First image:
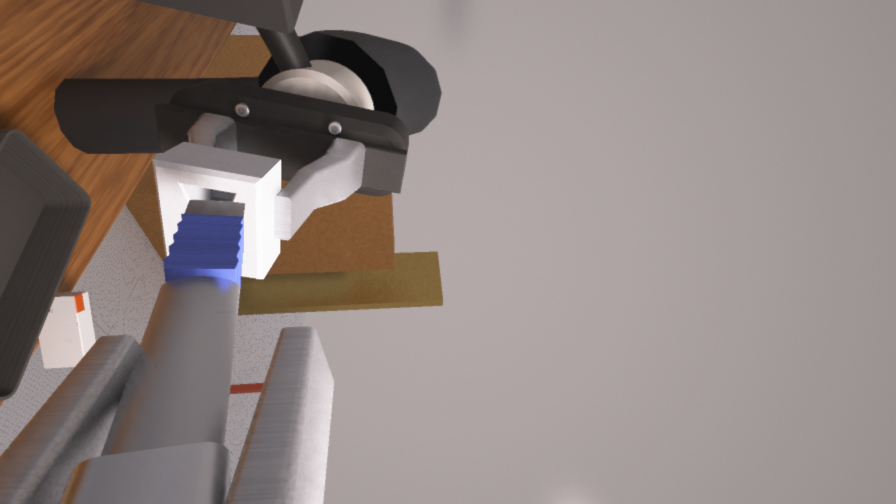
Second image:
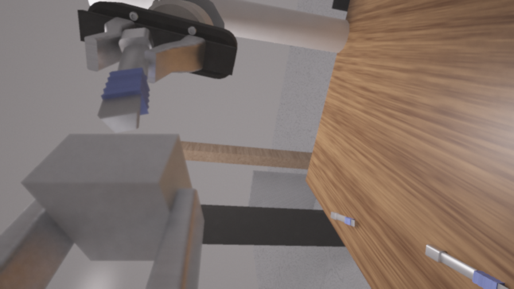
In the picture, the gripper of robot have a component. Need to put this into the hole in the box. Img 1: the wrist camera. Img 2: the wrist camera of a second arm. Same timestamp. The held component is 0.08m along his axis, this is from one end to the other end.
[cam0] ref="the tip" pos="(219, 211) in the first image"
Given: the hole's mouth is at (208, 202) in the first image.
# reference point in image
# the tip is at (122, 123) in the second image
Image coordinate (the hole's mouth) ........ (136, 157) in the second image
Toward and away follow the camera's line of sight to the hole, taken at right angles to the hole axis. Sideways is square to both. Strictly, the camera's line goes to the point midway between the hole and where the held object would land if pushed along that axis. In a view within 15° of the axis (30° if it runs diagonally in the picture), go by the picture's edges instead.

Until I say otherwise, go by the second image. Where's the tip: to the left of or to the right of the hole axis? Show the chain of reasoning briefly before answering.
Tip at (122, 123), hole at (136, 157)
Gap along the axis ≈ 10.1 mm
Pushed straight in, it lands at (104, 146)
Its miss has a component of 32.7 px to the left
Scale that way ≈ 4.43 px/mm
Offset = 32.7 / 4.43 = 7.4 mm
Answer: left
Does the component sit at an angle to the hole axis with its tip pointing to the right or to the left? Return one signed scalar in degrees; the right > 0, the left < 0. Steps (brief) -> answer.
Tip at (122, 123)
50 mm back along its center line: (134, 59)
If it were straight, that would be at (171, 59)
The difference has a component of 31.1 px to the left
At about 2.63 px/mm, that's 31.1 / 2.63 = 11.8 mm
Its rear end leans asin(11.8 / 50) = 14° that way, so its tip points to the right
Answer: 14
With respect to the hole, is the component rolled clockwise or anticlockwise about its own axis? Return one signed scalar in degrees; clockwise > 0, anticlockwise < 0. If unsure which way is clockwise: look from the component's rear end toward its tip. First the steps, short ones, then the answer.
Across its tip, its midline runs from (105, 126) to (139, 120)
Matched to the hole, that would run from (104, 126) to (139, 120)
So it's rolled about 1° clockwise
Answer: 1
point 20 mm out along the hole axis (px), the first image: (164, 241)
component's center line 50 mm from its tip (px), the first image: (180, 380)
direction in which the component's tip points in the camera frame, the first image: [-0.33, -0.51, 0.79]
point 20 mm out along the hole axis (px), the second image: (160, 115)
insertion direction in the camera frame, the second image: [0.00, 0.63, -0.78]
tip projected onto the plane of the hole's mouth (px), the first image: (237, 194)
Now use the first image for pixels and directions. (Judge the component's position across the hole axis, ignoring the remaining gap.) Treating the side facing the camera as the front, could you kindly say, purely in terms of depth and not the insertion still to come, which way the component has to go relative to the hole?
Toward the back
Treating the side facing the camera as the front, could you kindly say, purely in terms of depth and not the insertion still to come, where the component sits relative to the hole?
In front of it
